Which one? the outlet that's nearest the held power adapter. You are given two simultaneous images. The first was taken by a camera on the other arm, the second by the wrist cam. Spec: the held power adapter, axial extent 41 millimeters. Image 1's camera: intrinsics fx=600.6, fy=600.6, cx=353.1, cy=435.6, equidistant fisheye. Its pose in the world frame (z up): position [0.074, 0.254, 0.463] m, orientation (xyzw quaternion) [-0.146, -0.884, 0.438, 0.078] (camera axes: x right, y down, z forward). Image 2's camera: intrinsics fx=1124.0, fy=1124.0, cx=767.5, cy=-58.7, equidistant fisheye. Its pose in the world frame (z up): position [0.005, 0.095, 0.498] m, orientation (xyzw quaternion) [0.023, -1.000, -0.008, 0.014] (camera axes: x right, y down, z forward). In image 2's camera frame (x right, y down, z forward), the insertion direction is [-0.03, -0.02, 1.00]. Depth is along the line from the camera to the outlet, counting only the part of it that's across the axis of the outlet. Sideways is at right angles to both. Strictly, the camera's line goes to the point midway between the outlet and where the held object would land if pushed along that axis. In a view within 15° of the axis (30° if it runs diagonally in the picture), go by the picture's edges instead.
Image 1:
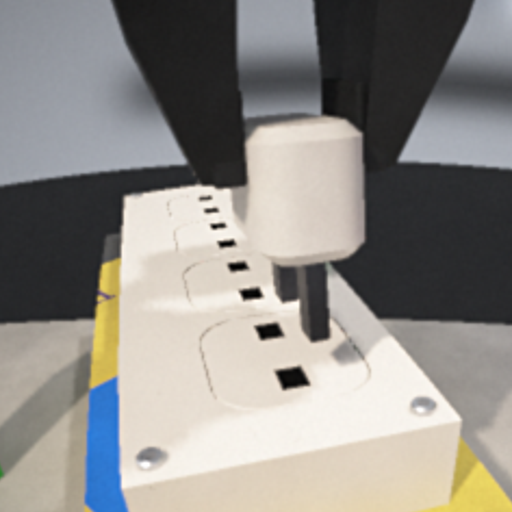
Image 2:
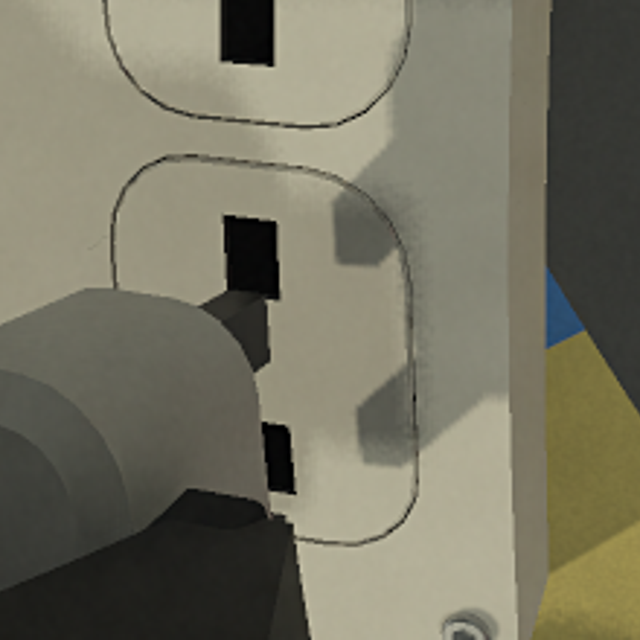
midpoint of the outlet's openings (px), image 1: [279, 352]
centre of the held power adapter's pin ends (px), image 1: [300, 315]
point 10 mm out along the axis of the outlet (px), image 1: [277, 311]
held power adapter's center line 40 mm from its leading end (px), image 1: [286, 122]
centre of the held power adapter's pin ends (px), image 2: [260, 435]
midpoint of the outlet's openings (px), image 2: [257, 361]
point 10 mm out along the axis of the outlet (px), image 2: [217, 398]
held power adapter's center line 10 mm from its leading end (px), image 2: [213, 476]
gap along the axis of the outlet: 10 mm
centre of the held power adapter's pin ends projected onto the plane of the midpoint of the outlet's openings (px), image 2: [297, 395]
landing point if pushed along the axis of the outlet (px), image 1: [301, 356]
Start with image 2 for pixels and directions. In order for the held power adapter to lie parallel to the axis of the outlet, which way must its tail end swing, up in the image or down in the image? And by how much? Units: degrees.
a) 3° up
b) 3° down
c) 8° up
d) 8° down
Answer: b
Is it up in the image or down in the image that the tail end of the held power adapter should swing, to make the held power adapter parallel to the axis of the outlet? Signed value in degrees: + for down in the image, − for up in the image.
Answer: 3
